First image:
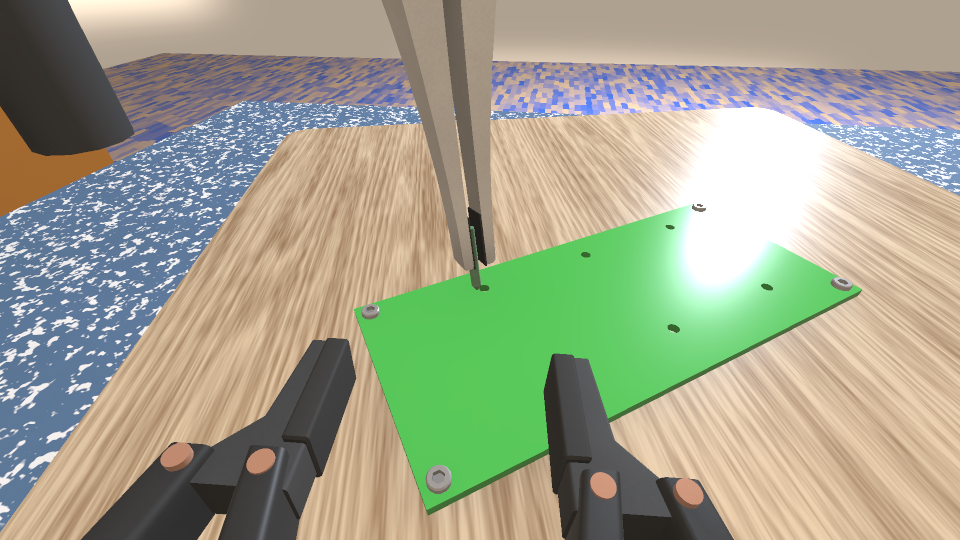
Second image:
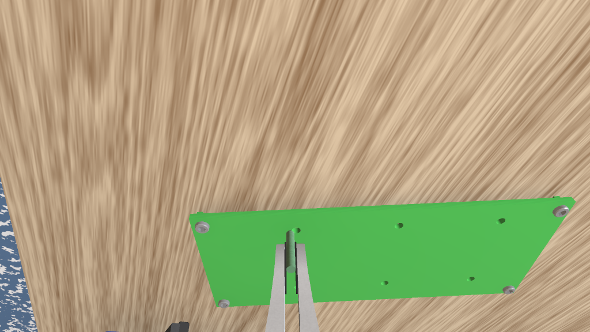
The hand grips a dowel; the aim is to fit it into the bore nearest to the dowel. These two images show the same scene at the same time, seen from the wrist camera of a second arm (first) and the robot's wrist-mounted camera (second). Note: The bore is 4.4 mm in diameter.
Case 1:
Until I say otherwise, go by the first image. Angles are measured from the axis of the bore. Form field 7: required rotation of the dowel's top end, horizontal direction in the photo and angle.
Right, 6°
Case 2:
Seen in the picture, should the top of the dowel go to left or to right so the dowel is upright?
right
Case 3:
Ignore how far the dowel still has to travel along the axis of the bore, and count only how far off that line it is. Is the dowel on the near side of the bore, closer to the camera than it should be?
Yes
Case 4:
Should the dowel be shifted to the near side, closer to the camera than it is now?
No
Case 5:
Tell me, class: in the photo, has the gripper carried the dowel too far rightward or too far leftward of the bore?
It has carried it too far leftward.
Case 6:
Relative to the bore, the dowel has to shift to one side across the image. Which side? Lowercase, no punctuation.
right
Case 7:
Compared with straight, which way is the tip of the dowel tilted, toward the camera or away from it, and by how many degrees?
Toward the camera, 11°
